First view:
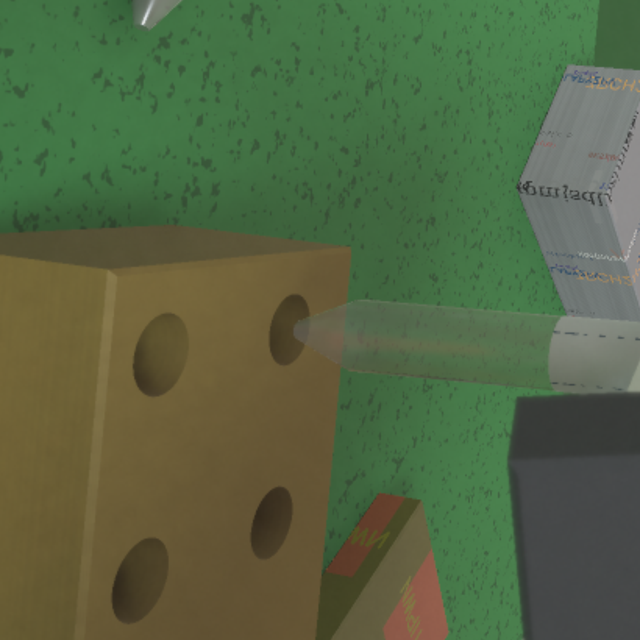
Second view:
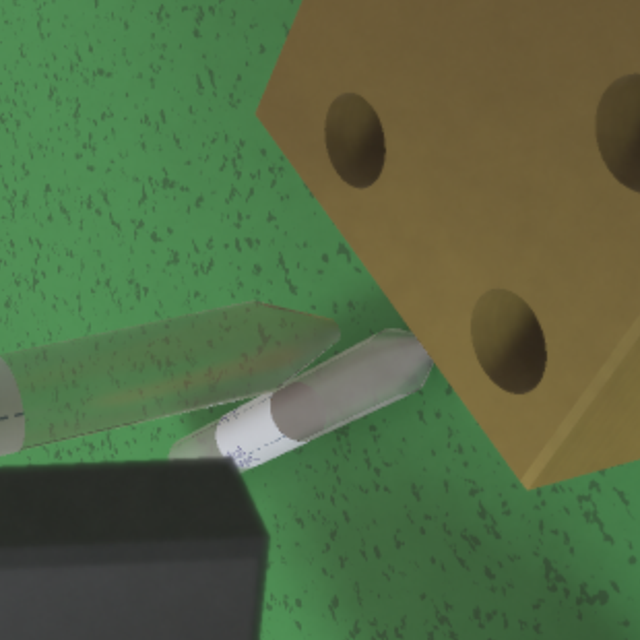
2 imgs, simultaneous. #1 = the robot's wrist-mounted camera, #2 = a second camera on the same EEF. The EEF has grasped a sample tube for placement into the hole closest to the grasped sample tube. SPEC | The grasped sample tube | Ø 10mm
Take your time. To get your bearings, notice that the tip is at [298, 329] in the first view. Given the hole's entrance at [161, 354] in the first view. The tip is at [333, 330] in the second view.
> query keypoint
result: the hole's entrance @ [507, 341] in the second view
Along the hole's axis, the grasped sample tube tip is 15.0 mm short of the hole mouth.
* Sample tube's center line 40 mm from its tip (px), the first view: [567, 354]
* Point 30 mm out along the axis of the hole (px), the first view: [357, 384]
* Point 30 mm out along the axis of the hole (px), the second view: [270, 397]
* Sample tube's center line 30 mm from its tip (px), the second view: [85, 385]
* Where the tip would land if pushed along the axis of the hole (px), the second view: [445, 304]
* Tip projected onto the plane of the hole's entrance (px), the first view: [205, 316]

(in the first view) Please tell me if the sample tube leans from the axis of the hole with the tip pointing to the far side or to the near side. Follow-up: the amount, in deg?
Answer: Near side, 1 degree

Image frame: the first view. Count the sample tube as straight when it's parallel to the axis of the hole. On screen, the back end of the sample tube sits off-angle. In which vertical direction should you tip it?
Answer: Down

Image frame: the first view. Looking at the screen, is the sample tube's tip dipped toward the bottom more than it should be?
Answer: Yes

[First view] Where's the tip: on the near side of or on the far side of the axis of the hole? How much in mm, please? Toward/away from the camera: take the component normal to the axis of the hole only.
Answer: Far side, 7.9 mm

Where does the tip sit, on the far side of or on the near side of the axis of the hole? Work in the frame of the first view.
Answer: Far side

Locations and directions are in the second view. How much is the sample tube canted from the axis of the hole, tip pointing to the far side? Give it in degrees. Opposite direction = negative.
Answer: -3

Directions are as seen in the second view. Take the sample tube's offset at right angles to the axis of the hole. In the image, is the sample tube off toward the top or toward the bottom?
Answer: Top

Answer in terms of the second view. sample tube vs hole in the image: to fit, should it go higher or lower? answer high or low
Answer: low
